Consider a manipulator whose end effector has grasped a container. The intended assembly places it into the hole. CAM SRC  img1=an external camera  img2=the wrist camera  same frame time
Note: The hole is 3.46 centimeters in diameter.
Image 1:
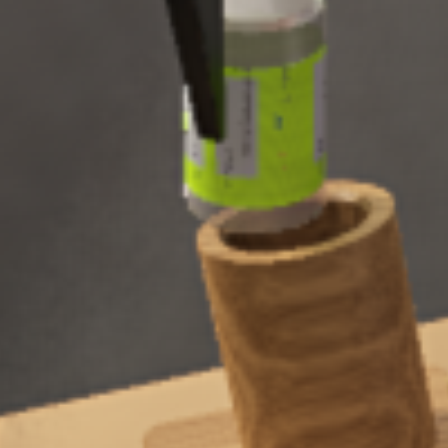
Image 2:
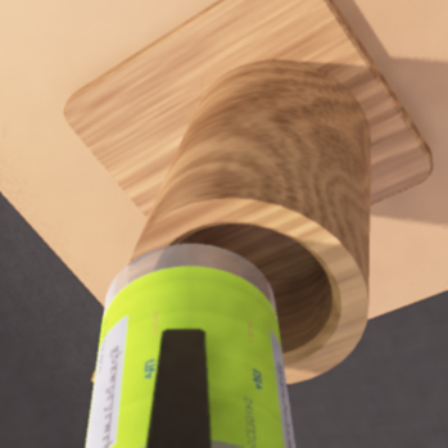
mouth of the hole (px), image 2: (244,298)
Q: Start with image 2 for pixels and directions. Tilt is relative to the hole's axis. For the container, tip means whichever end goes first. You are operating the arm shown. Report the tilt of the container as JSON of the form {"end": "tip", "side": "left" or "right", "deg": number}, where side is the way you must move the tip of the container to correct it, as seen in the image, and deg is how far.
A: {"end": "tip", "side": "right", "deg": 12}
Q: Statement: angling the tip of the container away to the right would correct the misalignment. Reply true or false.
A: true
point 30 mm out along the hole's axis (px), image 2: (218,420)
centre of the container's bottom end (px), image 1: (256,207)
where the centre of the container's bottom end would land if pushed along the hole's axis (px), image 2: (193,292)
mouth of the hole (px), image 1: (295,220)
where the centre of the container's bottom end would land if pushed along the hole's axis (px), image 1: (258,219)
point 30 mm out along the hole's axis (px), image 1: (272,104)
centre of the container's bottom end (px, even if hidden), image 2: (190,303)
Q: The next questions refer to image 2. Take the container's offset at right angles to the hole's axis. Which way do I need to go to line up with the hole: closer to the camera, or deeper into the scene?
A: Closer to the camera.
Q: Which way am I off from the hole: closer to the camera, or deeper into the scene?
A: Deeper into the scene.
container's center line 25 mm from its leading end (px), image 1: (254,114)
